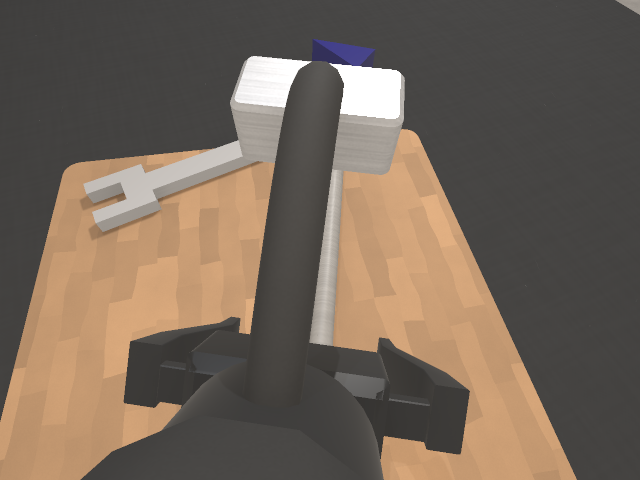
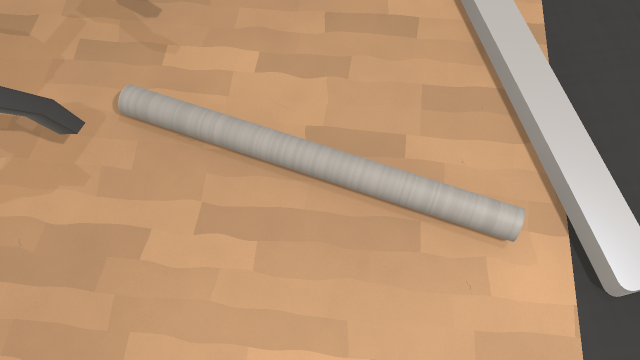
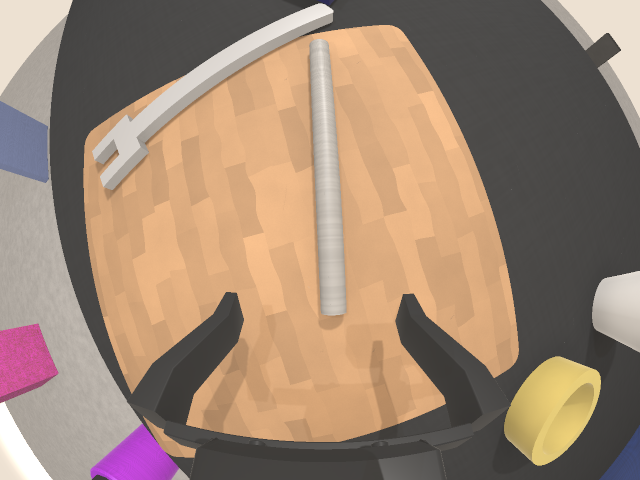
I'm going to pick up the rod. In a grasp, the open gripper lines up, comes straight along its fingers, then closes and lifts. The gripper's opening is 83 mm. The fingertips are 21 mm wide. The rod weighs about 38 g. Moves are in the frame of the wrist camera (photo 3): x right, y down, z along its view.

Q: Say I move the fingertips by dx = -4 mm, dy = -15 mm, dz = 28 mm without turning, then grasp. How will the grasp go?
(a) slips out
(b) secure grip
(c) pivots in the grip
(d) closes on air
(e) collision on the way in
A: b
